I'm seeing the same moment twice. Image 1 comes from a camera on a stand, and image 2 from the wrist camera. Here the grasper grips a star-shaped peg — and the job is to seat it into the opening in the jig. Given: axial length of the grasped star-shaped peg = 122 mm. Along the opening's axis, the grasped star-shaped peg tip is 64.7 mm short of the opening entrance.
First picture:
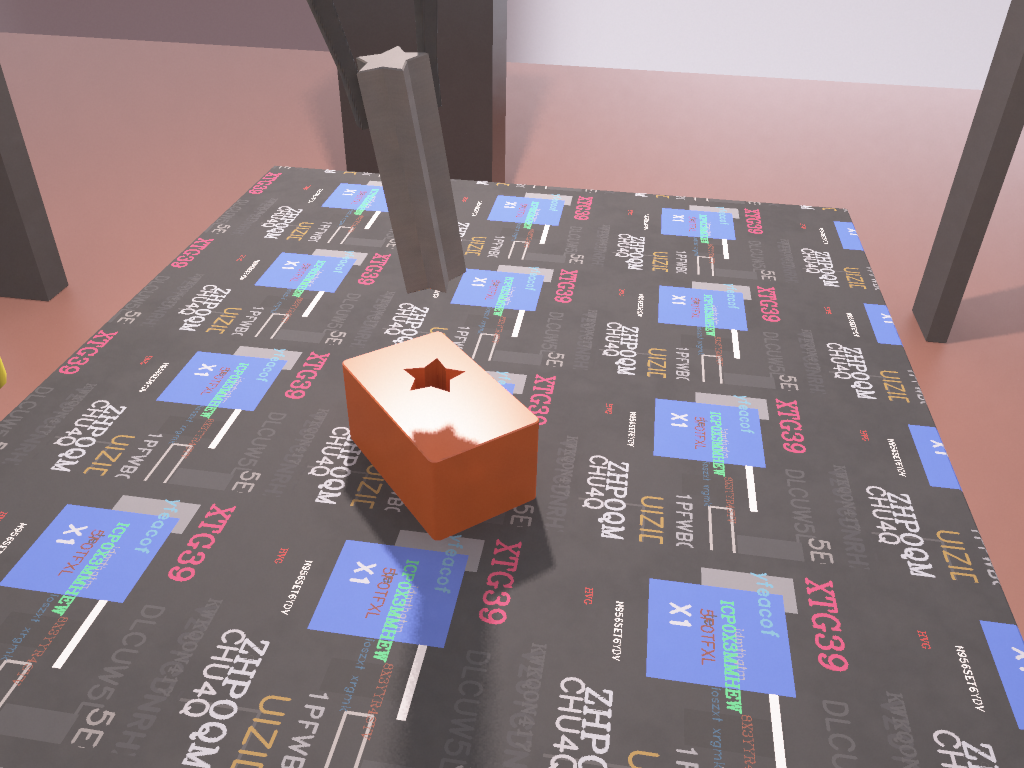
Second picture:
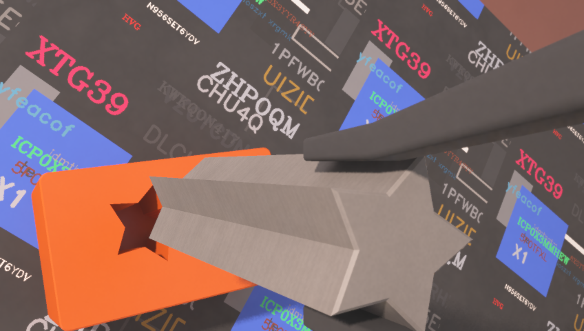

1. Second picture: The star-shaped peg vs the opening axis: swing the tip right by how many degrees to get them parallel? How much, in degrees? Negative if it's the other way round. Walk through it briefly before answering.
Tip at (189, 205)
50 mm back along its center line: (243, 215)
If it were straight, that would be at (240, 189)
The difference has a component of 4.5 px right
At about 3.11 px/mm, that's 4.5 / 3.11 = 1.4 mm
Its rear end leans asin(1.4 / 50) = 2° that way, so its tip points left
So: 2

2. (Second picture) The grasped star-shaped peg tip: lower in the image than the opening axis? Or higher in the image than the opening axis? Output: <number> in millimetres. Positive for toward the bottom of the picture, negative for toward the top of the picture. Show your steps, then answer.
Tip at (189, 205), opening at (148, 223)
Gap along the axis ≈ 64.7 mm
Pushed straight in, it lands at (147, 218)
Its miss has a component of 5.3 px toward the top of the picture
Scale that way ≈ 2.11 px/mm
Offset = 5.3 / 2.11 = 2.5 mm
So: -2.5

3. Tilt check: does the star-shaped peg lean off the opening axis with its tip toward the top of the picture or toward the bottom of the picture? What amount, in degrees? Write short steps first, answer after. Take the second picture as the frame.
Tip at (189, 205)
50 mm back along its center line: (243, 215)
If it were straight, that would be at (240, 189)
The difference has a component of 25.6 px toward the bottom of the picture
At about 3.34 px/mm, that's 25.6 / 3.34 = 7.7 mm
Its rear end leans asin(7.7 / 50) = 9° that way, so its tip points toward the top of the picture
So: up, 9°

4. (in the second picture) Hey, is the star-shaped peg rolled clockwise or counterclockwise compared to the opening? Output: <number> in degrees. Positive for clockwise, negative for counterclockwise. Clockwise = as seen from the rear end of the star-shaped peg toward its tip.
7

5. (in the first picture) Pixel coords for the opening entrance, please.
(433, 375)

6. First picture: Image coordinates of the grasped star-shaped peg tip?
(433, 278)

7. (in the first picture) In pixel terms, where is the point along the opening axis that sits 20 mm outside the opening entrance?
(432, 347)

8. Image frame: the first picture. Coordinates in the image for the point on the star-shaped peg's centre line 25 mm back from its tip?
(425, 239)

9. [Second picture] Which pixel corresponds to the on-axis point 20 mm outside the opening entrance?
(159, 220)

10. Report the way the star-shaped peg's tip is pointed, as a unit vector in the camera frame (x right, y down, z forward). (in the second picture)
[-0.48, 0.00, 0.88]

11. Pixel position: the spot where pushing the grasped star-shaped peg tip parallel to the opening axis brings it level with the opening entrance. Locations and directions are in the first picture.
(436, 374)

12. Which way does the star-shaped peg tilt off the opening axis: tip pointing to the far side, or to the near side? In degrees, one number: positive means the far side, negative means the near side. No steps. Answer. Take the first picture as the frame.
4

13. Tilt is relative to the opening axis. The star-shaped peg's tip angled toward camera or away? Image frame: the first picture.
away

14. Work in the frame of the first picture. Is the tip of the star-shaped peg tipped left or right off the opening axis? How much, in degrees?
right, 8°

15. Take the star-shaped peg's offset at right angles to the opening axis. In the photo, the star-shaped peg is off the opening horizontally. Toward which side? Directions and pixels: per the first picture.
The right side
